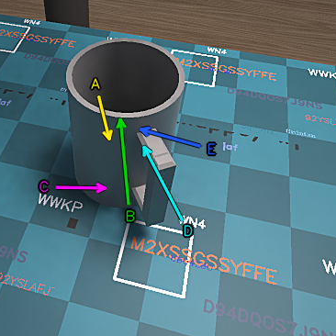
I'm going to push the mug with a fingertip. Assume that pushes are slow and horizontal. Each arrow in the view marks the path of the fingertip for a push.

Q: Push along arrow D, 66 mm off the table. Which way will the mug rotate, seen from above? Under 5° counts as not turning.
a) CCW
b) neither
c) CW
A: b

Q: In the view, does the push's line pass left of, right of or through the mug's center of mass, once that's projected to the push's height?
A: Through it

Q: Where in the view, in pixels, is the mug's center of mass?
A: (125, 139)

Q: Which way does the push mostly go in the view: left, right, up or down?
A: up

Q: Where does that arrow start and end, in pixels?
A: From (181, 219) to (144, 147)
